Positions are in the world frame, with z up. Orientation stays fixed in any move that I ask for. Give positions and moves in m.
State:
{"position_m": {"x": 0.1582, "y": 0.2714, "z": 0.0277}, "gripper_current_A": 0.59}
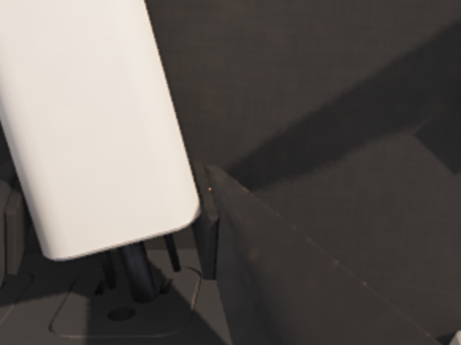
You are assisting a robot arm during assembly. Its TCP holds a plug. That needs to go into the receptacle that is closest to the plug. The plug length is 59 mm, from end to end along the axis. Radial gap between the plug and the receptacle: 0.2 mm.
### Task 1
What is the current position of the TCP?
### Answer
{"x": 0.1582, "y": 0.2714, "z": 0.0277}

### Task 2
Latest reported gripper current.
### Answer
0.59 A
